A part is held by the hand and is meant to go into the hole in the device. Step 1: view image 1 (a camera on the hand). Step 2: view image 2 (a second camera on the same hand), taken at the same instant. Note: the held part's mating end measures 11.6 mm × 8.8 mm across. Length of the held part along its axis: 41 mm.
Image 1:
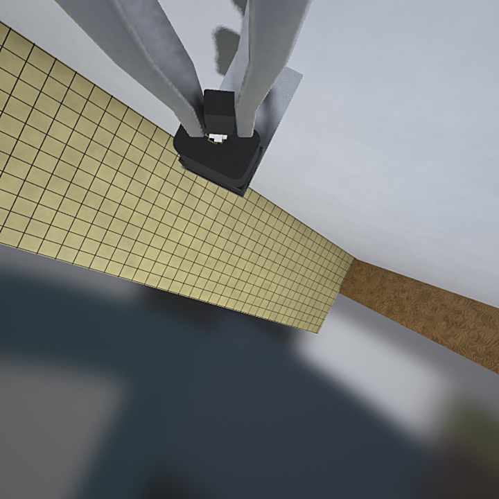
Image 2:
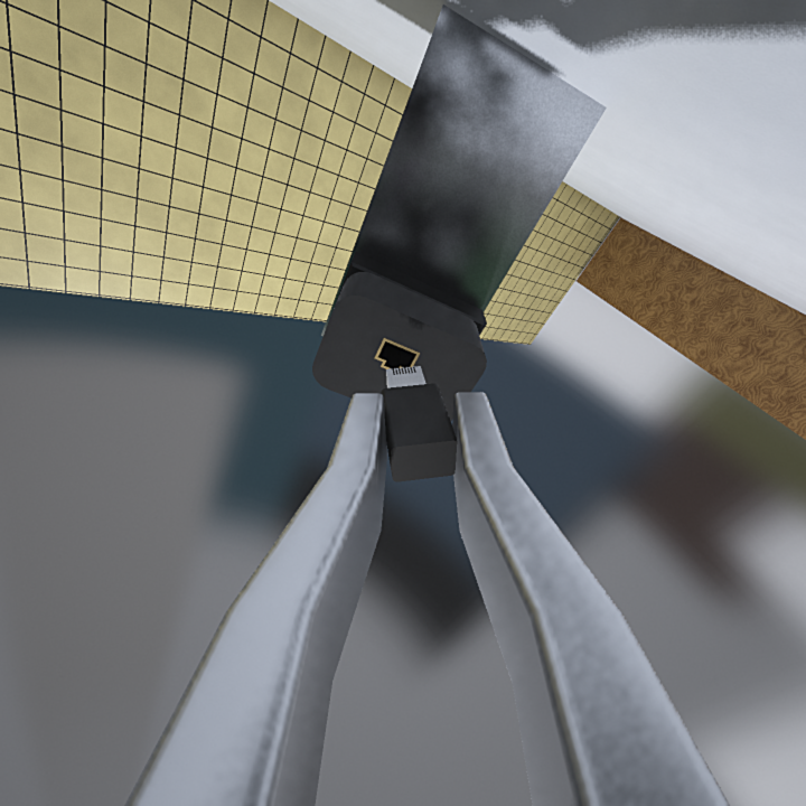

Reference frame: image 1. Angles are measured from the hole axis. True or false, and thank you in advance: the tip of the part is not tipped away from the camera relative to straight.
False

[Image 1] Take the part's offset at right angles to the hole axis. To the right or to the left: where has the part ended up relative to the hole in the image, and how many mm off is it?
To the right, 1.3 mm

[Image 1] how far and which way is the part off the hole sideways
1.3 mm right

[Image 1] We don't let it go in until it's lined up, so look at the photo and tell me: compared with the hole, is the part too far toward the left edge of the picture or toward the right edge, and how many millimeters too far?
Toward the right edge, 1.3 mm

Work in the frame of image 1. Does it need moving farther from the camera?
Yes.

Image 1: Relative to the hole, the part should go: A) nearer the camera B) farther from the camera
B

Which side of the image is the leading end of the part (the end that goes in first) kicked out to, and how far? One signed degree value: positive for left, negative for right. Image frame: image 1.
8°

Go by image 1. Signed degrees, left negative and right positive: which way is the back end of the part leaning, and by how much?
+8°

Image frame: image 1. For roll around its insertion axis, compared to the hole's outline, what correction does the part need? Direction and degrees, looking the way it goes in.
Clockwise 26°

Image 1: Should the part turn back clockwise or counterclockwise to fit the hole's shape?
clockwise
